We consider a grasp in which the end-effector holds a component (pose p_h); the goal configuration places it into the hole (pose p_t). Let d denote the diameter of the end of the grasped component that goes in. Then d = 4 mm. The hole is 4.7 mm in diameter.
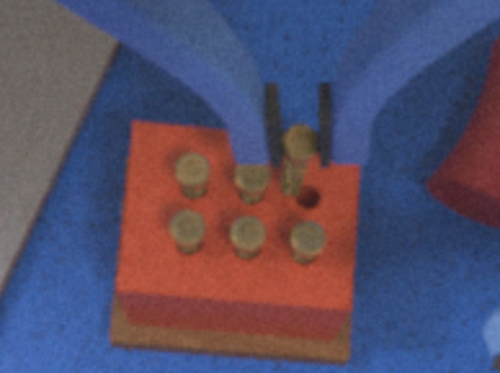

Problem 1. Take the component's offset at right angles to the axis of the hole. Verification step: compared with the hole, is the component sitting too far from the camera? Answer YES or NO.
YES
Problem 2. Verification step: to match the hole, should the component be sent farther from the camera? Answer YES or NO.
NO
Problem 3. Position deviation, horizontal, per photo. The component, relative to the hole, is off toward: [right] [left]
Left
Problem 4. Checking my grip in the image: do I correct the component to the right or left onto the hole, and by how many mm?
Right, 4 mm
